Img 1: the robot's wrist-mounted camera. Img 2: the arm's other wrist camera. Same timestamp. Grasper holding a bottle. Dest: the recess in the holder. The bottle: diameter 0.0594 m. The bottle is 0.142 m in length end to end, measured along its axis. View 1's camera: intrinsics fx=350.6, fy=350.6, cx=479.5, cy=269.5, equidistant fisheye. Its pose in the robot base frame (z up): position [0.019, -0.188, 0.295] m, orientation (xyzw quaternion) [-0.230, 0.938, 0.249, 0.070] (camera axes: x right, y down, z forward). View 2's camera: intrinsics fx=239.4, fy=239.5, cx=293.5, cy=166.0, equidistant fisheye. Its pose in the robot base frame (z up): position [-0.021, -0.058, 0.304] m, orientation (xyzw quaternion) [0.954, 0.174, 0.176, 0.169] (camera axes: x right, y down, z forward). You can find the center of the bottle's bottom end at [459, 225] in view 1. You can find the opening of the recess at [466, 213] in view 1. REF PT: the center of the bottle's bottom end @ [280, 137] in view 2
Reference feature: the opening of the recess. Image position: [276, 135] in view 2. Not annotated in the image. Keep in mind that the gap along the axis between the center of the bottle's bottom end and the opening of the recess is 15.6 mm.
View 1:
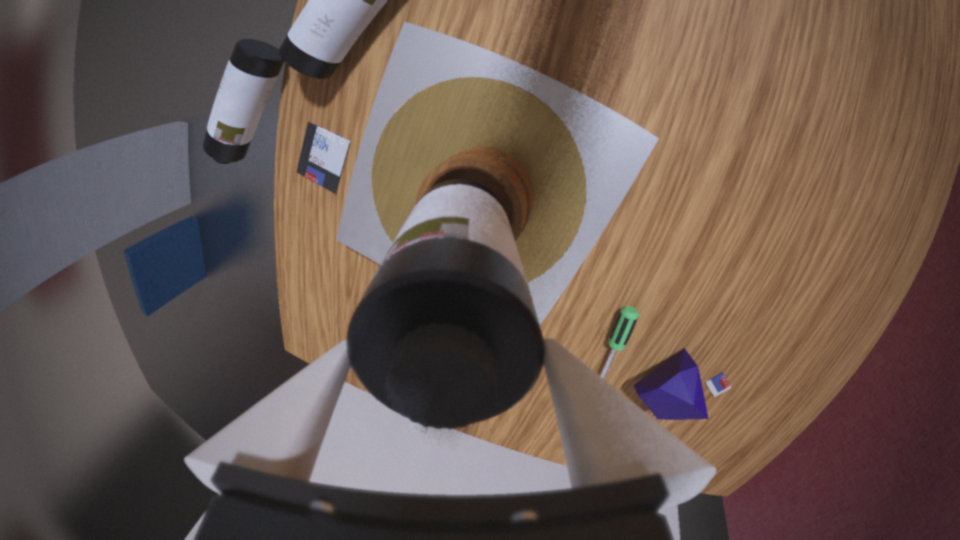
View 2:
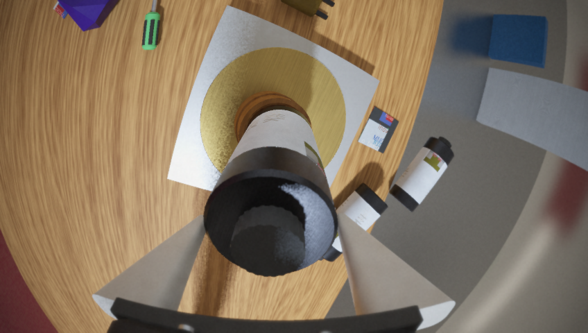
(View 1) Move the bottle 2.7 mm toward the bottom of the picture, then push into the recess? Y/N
No. That move goes the wrong way. Swing the bottle's rear end 15° to the left, pivoting on its leading end. Shift the bottle 2.7 mm toward the top of the picture. Then slide it straight in.
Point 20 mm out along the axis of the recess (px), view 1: [457, 223]
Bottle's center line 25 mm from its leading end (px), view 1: [458, 239]
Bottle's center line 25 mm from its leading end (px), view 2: [279, 146]
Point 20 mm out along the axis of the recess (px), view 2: [281, 141]
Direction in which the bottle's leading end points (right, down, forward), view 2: [-0.02, -0.42, 0.91]
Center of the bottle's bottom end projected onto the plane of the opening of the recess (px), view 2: [276, 132]
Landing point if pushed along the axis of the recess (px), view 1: [466, 217]
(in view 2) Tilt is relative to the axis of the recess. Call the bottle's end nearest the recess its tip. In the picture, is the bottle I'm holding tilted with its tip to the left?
No
